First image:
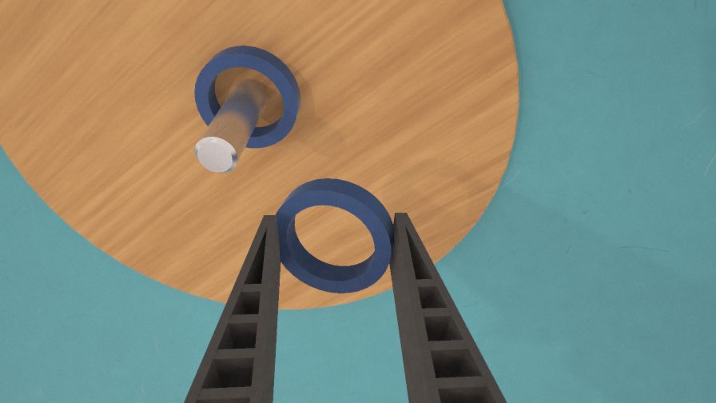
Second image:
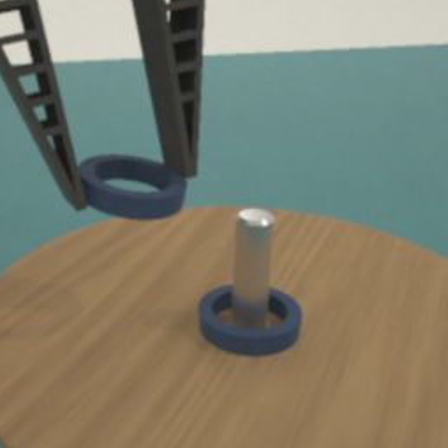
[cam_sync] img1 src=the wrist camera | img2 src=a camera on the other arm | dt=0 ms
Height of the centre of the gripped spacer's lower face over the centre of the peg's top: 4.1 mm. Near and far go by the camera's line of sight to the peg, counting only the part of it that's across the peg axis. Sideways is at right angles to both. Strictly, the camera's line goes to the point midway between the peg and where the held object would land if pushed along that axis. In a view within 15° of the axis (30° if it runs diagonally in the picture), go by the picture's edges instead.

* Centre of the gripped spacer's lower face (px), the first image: (336, 230)
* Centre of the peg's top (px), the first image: (214, 157)
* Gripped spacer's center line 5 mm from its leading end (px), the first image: (330, 242)
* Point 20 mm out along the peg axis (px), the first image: (183, 212)
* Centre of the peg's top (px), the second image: (255, 214)
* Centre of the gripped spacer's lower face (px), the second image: (129, 195)
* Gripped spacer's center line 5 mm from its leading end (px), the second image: (132, 178)
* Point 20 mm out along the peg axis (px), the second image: (259, 137)
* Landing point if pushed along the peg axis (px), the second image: (130, 210)
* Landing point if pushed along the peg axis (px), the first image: (338, 219)

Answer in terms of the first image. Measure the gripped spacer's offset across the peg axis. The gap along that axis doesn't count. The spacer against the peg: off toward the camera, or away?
away

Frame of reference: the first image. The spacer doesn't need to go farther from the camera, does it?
No, it doesn't.

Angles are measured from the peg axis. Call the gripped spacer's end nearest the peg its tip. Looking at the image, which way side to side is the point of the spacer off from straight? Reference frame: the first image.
Right

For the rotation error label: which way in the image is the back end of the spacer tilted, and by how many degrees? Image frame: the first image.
Left, 10°

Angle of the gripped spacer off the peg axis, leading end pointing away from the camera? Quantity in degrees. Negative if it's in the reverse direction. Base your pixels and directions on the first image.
4

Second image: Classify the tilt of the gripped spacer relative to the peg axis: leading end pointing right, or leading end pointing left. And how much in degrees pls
10 deg left
